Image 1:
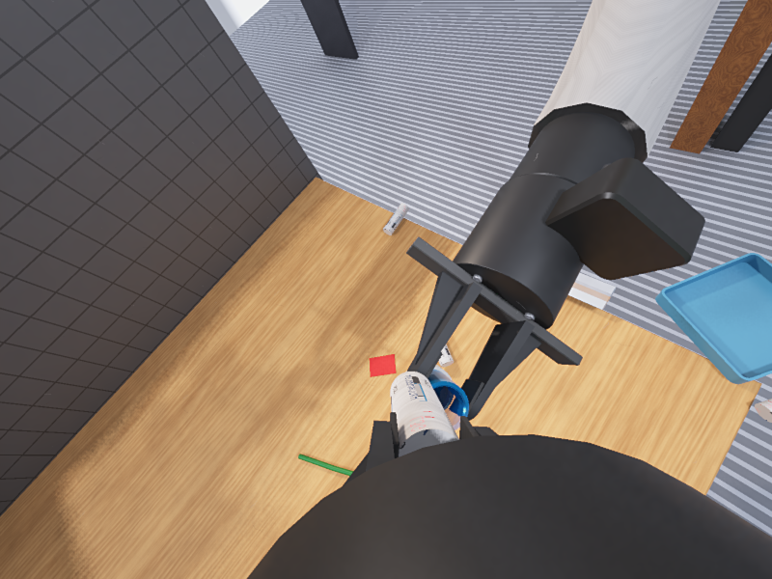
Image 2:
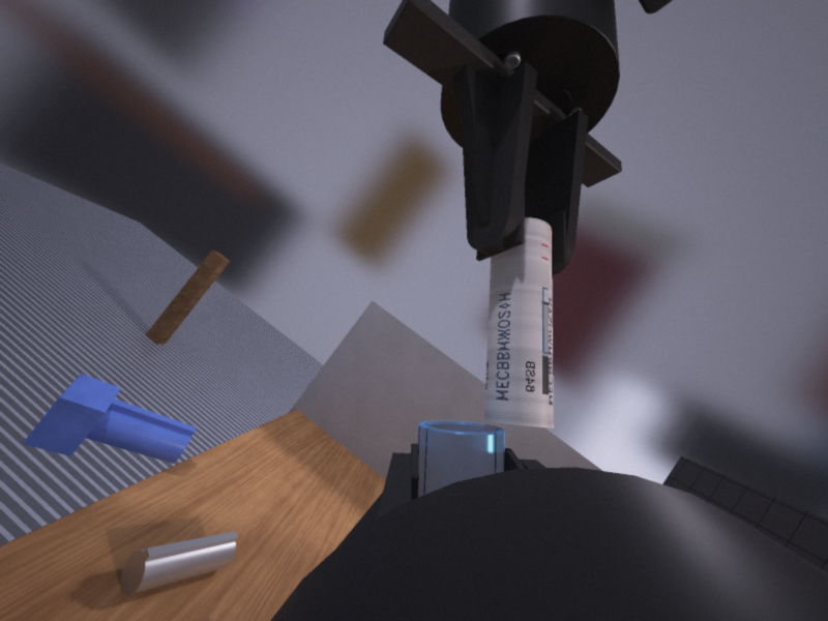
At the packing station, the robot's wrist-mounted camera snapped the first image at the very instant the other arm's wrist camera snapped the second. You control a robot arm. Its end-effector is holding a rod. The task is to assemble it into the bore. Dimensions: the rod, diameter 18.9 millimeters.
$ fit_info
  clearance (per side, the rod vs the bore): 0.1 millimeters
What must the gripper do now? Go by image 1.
Tilt the rod's back end 4° to the right, pivoting on its tip. Shift the rod 15 mm to the right and 8 mm toward the bottom of the picture. Then slide it straight in.
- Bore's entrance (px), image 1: (443, 407)
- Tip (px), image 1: (411, 392)
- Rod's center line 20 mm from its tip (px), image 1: (415, 408)
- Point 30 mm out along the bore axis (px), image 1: (465, 435)
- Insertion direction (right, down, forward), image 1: [-0.08, 0.04, 1.00]
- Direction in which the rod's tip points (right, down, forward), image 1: [-0.01, 0.01, 1.00]
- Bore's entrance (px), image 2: (460, 426)
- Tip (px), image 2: (517, 423)
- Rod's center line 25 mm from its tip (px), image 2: (519, 338)
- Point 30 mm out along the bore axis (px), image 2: (463, 320)
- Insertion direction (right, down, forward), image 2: [-0.05, 0.98, -0.19]
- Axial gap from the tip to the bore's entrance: 1 mm
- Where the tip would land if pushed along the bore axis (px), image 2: (517, 427)
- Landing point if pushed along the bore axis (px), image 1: (410, 391)
